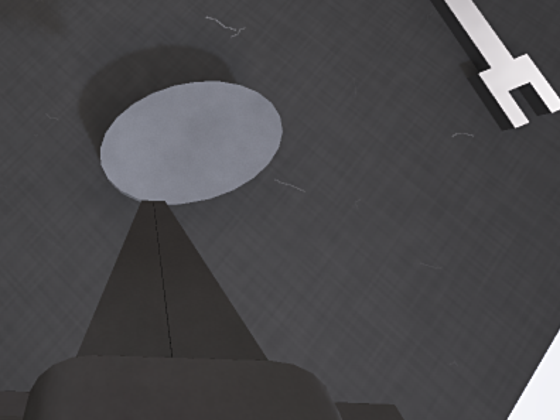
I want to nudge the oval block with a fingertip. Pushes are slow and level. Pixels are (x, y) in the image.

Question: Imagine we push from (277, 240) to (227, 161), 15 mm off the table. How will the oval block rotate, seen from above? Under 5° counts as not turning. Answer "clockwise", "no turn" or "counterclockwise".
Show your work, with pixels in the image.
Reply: In the image, it goes mostly up.
The center of mass is at (187, 145).
The push's line passes right of the center of mass.
Pushing up, right of the center of mass, turns it counterclockwise.
Answer: counterclockwise
